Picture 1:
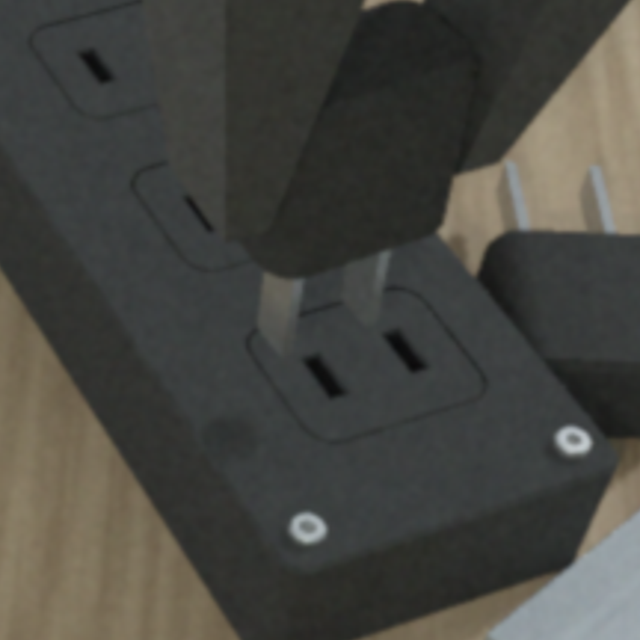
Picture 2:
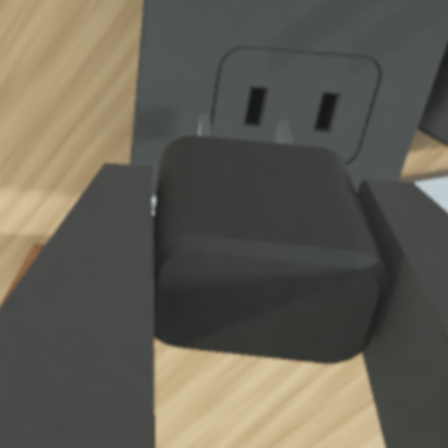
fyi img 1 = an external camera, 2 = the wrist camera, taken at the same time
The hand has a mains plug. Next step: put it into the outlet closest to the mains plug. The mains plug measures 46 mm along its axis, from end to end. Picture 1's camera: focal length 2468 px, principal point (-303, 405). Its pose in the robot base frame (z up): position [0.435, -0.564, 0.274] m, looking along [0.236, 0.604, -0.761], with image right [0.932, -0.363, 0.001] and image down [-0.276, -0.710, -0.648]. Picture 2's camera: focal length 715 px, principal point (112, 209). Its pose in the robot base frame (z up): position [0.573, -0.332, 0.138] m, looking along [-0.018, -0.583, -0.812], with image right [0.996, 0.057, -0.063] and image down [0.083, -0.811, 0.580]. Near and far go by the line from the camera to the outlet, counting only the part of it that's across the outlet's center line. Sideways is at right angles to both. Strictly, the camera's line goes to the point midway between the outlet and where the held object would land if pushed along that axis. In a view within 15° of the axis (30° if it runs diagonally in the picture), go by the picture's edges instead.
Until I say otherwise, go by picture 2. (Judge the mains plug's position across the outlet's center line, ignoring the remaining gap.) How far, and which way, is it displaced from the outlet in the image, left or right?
9 mm left

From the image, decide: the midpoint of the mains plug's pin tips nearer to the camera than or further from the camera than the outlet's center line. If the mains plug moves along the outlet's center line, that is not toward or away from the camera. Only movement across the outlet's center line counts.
nearer

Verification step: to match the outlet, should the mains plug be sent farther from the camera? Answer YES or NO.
YES

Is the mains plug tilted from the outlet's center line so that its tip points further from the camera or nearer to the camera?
further

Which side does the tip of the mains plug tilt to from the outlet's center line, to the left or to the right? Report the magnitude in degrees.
1 degree right

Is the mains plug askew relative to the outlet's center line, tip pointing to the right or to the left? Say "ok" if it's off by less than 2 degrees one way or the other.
ok
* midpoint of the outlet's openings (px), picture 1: (365, 363)
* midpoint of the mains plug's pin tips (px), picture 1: (316, 327)
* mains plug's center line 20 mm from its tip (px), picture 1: (334, 215)
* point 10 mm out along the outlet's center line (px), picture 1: (381, 313)
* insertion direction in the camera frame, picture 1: [0.00, 0.65, 0.76]
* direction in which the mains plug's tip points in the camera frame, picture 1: [0.07, 0.69, 0.72]
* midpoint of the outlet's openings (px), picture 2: (291, 110)
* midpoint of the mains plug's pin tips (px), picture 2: (241, 133)
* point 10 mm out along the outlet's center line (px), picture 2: (299, 138)
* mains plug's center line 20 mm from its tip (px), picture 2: (248, 193)
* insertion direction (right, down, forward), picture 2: [0.06, -0.58, 0.81]
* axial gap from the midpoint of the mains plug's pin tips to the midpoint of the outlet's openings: 11 mm
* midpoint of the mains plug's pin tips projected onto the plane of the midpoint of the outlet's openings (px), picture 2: (236, 104)
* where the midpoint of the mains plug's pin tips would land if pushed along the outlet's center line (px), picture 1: (300, 381)

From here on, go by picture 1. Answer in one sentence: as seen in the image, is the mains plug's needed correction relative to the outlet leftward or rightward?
Its needed correction is rightward.

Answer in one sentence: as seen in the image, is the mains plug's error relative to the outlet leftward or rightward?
Its error is leftward.
